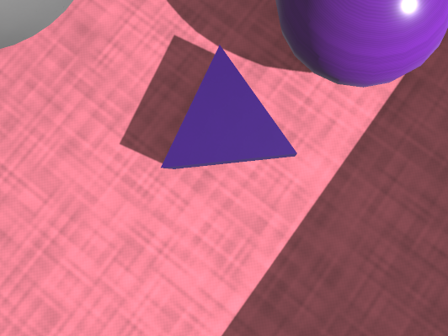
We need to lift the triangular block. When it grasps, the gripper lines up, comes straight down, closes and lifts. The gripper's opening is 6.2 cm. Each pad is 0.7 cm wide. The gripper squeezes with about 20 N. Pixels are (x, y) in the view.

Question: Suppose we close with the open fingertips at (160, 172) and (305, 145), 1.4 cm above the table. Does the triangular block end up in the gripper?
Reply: Yes
